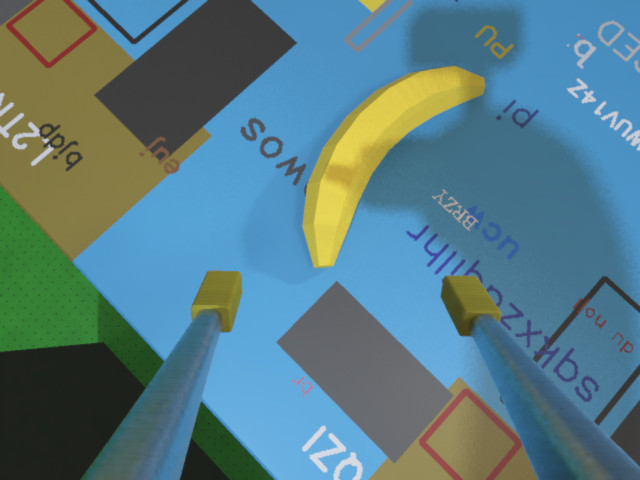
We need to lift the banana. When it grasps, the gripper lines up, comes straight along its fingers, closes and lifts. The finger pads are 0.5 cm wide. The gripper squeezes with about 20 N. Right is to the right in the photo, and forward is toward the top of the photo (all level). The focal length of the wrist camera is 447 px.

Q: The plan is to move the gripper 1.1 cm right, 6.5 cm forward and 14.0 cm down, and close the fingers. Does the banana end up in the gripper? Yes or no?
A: Yes

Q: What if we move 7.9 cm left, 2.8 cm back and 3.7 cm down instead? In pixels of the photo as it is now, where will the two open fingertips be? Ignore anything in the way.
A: (26, 372) and (191, 374)

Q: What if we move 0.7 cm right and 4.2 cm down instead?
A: (276, 292) and (426, 295)
